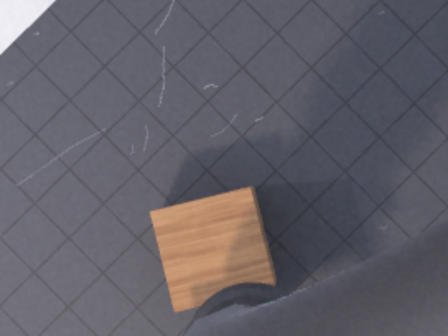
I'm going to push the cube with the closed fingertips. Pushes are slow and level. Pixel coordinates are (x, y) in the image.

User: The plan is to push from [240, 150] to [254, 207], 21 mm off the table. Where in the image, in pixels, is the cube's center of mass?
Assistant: [215, 246]

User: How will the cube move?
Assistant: It slides, and turns clockwise by about 15° (seen from above).
